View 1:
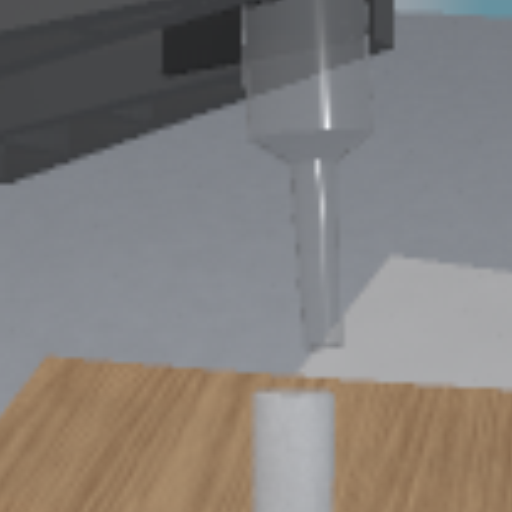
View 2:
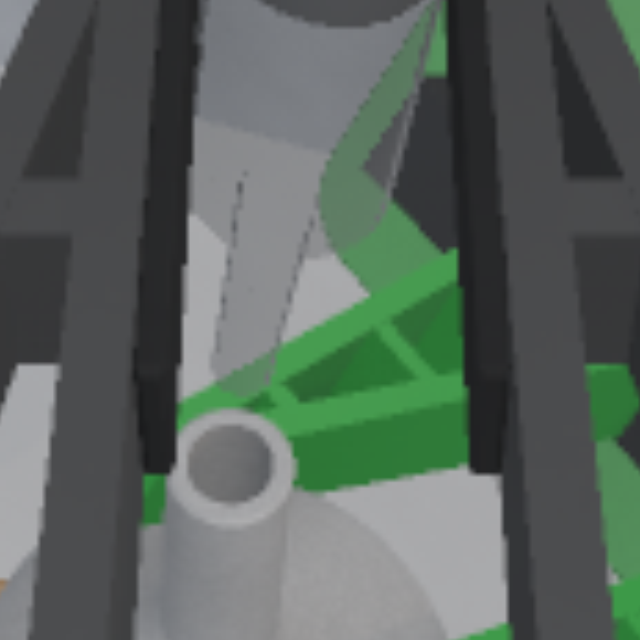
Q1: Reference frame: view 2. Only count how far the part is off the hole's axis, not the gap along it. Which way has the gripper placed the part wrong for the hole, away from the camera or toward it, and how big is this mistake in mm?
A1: Away from the camera, 4.4 mm.

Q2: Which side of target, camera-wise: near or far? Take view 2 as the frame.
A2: Far.

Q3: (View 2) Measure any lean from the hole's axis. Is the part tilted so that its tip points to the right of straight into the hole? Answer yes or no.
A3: no

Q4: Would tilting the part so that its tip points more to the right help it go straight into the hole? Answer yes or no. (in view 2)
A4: yes

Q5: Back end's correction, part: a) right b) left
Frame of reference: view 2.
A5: b
